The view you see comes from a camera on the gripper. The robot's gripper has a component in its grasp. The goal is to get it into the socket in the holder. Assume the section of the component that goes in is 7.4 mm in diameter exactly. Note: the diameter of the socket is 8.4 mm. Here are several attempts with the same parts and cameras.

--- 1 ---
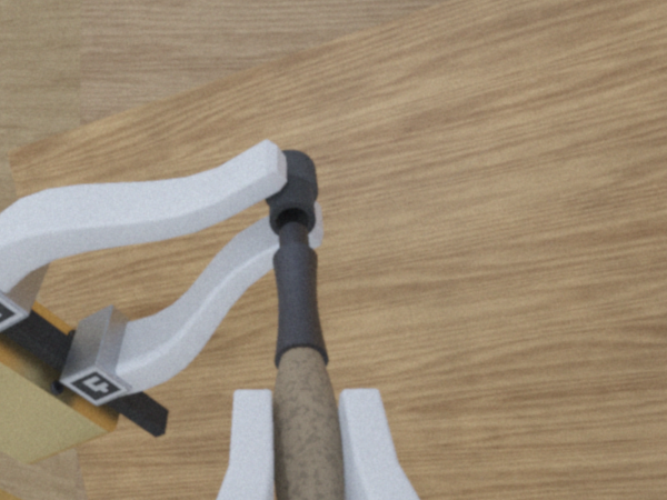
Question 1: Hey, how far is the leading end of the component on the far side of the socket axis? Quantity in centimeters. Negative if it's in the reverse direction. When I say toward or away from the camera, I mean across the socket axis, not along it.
0.00

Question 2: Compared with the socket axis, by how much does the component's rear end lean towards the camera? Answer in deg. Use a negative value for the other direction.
0

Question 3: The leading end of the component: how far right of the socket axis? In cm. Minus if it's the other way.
0.00
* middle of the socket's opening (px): (292, 221)

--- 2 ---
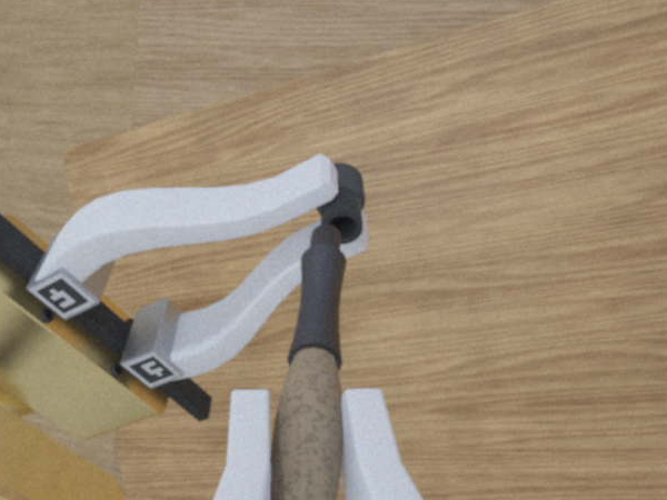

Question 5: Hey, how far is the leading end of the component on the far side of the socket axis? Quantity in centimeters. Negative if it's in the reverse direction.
-1.19

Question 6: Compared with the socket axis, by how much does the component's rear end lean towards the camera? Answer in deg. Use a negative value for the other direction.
1

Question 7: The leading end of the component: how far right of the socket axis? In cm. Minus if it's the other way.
-0.42
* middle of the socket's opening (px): (341, 228)

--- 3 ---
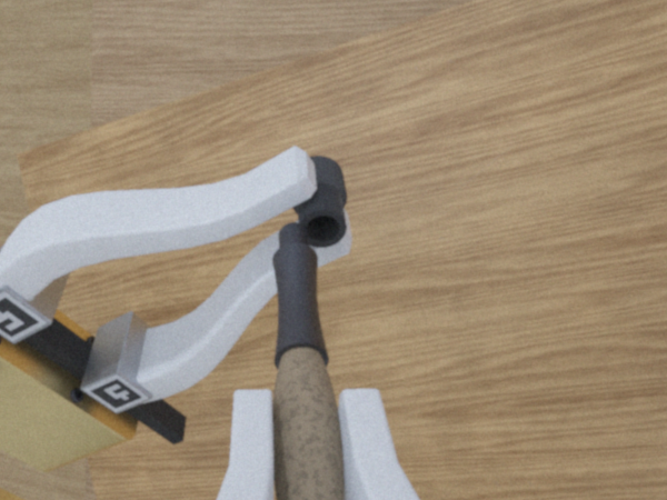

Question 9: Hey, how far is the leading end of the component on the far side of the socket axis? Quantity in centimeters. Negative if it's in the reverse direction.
-0.11

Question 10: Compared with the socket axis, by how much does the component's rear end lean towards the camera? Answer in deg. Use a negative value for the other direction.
0

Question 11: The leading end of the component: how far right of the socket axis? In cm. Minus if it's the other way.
-0.73
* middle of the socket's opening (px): (322, 229)

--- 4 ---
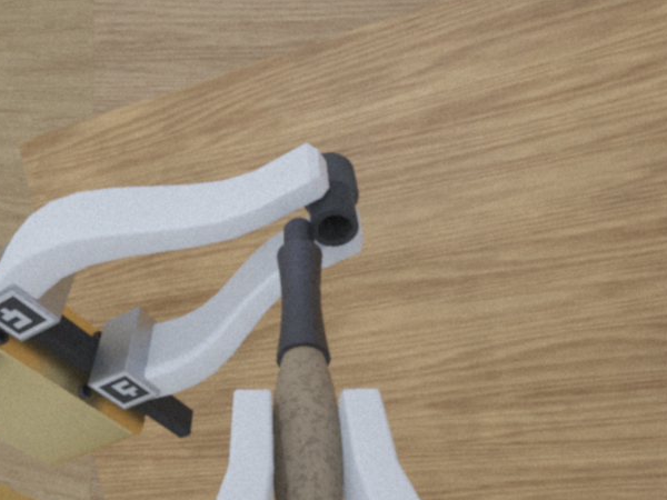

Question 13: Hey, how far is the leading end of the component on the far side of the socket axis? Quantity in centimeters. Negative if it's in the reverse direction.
-0.18

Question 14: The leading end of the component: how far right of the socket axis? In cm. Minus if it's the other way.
-0.88
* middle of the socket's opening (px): (334, 228)

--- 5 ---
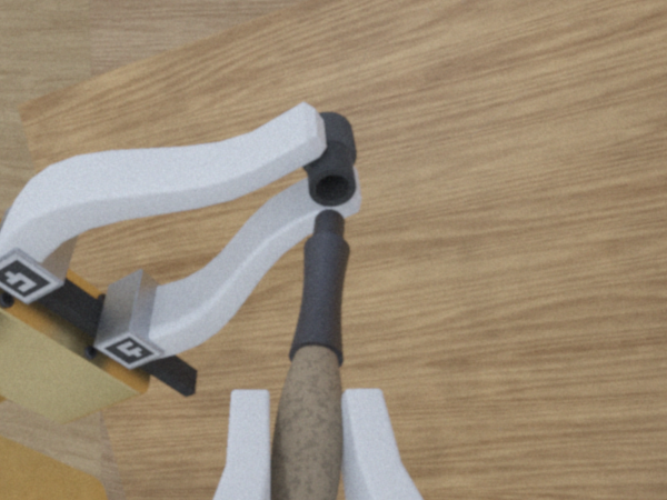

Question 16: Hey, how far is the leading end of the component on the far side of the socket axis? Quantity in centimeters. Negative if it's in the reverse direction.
0.21

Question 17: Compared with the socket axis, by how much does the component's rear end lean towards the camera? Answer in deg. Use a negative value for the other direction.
2

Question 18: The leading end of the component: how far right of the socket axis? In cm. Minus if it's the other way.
-0.15
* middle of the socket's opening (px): (332, 188)

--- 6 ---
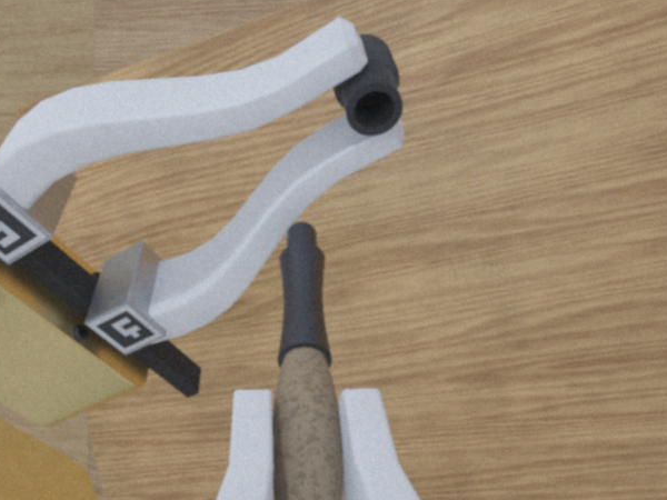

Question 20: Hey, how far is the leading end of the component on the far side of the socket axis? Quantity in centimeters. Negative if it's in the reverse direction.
2.77

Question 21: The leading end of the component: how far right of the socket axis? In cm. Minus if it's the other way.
-2.06
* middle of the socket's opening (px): (374, 110)
